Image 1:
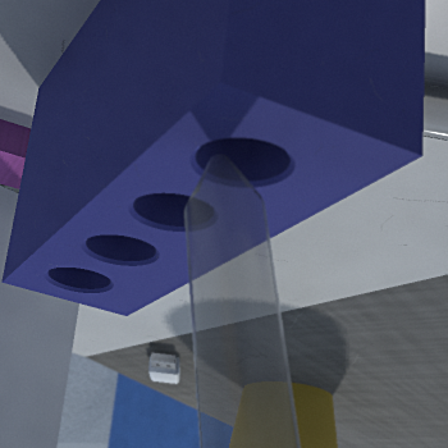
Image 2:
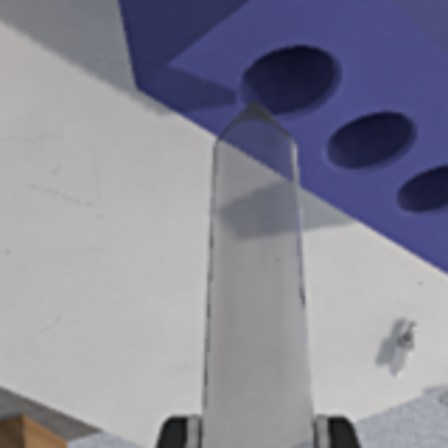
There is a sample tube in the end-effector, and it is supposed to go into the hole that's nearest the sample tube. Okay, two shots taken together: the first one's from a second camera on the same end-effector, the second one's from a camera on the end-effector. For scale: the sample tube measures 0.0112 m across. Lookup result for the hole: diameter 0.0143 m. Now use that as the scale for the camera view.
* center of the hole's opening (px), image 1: (241, 163)
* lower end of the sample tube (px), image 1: (219, 160)
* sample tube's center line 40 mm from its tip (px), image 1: (244, 396)
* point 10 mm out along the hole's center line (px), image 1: (235, 223)
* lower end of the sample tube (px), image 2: (254, 110)
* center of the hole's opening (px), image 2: (288, 85)
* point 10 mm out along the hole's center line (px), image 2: (306, 139)
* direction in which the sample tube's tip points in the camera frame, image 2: [0.00, -0.66, 0.75]
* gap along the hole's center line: 2.3 mm
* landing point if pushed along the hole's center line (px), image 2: (250, 98)
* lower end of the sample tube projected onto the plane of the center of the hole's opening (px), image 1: (220, 147)

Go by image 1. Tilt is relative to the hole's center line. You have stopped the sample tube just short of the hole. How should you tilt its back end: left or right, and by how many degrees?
Left, 9°

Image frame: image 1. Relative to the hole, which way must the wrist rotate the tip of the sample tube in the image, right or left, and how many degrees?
Right, 9 degrees

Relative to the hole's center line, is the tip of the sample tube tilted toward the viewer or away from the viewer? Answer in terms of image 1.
away

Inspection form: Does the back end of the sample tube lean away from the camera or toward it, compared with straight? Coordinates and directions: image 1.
The back end leans 17° toward the camera.

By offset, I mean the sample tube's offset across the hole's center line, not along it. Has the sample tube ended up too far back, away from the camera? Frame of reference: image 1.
No

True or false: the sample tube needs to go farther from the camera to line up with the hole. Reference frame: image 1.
True
